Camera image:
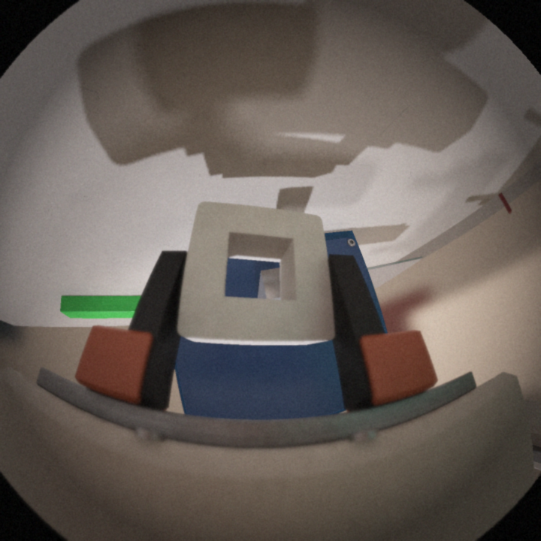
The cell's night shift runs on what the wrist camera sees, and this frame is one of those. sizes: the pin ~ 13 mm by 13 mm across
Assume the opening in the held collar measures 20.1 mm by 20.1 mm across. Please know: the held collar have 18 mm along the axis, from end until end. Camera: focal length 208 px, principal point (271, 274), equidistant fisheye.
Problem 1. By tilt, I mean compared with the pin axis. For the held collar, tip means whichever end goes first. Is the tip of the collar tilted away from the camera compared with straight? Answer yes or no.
no
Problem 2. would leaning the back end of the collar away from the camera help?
no
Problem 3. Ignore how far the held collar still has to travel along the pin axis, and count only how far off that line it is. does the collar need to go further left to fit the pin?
no
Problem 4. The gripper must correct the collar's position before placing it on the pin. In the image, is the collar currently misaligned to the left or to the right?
To the left
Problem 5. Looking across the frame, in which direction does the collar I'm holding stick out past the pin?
To the left.
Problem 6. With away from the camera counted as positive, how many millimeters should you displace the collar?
7 mm
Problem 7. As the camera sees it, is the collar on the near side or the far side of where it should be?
the near side
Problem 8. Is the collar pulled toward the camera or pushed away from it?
pulled
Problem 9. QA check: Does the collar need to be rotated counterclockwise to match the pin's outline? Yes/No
Yes
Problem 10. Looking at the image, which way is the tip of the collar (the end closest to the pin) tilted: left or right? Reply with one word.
left
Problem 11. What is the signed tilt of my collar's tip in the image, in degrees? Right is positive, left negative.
-6°
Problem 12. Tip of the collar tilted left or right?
Left
